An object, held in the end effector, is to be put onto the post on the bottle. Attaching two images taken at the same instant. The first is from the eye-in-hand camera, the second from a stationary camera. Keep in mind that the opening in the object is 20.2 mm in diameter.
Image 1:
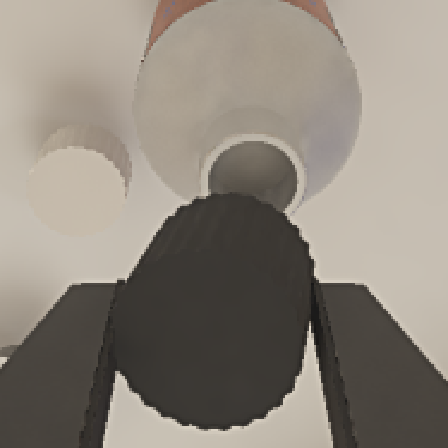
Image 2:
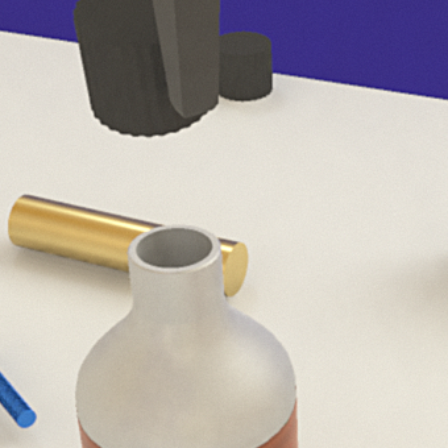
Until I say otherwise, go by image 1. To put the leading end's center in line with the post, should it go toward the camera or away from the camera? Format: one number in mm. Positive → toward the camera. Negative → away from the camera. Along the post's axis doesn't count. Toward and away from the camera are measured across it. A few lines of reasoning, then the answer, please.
Image 1: leading end at [231, 272], post at [252, 182]
Image 2: leading end at [152, 98], post at [174, 247]
Let g be the gap along the axis, d the offset away from image 1's camera, and s the offset to the right in image 1
s ≈ -4.2 mm
In image 1 it looks 12.4 mm out along the axis: 0.42 g + 0.91 d + 0.03 s = 12.4
In image 2 it looks 29.0 mm out along the axis: 0.85 g + 0.2 d + 0.48 s = 29.0
Solving: g = 37.3 mm, d = -3.5 mm
Answer: -3.5
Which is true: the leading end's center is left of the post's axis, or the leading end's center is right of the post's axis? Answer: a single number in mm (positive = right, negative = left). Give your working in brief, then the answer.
Leading end at [231, 272], post at [252, 182]
Gap along the axis ≈ 37.3 mm
Pushed straight on, it lands at [228, 165]
Its miss has a component of 23.2 px left
Scale that way ≈ 5.56 px/mm
Offset = 23.2 / 5.56 = 4.2 mm
Answer: -4.2
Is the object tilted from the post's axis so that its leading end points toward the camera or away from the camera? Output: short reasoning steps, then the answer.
Leading end at [231, 272]
20 mm back along its center line: [205, 340]
If it were straight, that would be at [232, 358]
The difference has a component of 17.0 px toward the camera
At about 7.08 px/mm, that's 17.0 / 7.08 = 2.4 mm
Its back end leans asin(2.4 / 20) = 7° that way, so its leading end points away from the camera
Answer: away
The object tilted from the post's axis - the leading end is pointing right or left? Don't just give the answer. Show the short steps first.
Leading end at [231, 272]
20 mm back along its center line: [205, 340]
If it were straight, that would be at [232, 358]
The difference has a component of 26.2 px left
At about 8.32 px/mm, that's 26.2 / 8.32 = 3.1 mm
Its back end leans asin(3.1 / 20) = 9° that way, so its leading end points right
Answer: right
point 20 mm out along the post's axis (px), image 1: [257, 235]
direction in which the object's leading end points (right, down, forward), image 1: [0.17, -0.22, 0.96]
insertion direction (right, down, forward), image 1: [0.00, -0.33, 0.94]
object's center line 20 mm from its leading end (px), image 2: [138, 10]
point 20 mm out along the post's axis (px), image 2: [166, 164]
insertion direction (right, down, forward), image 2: [-0.02, 0.81, 0.59]
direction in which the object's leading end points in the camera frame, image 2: [0.00, 0.68, 0.74]
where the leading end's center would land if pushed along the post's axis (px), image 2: [167, 261]
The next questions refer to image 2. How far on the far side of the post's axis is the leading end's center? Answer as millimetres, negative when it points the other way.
-5.2
